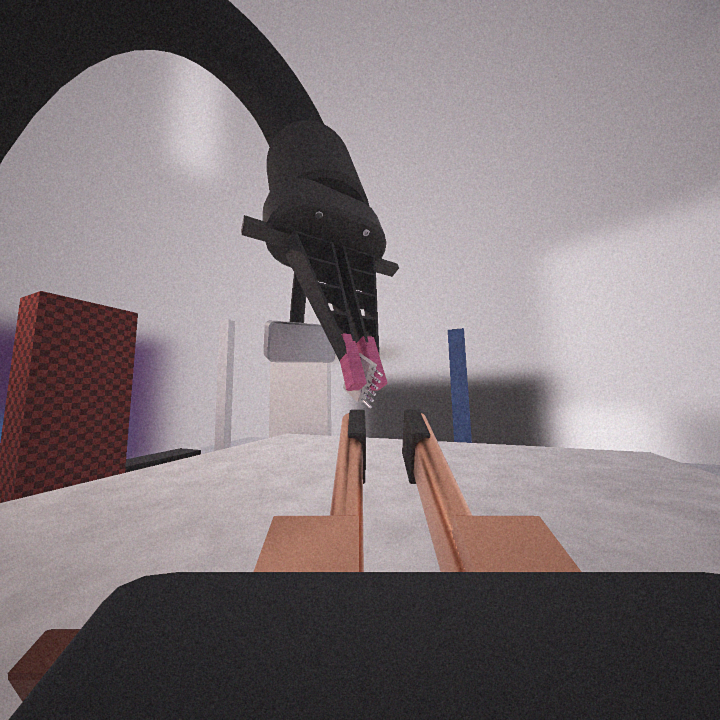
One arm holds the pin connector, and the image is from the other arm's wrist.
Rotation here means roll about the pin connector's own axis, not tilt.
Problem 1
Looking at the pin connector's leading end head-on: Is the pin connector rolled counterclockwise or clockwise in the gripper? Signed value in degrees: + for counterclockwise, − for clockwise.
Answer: -5
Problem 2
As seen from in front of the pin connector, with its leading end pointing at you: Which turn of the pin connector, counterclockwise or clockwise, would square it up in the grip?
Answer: counterclockwise
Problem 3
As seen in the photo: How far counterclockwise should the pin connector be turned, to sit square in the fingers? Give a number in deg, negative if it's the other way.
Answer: 5
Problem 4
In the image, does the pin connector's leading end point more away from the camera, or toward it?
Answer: toward
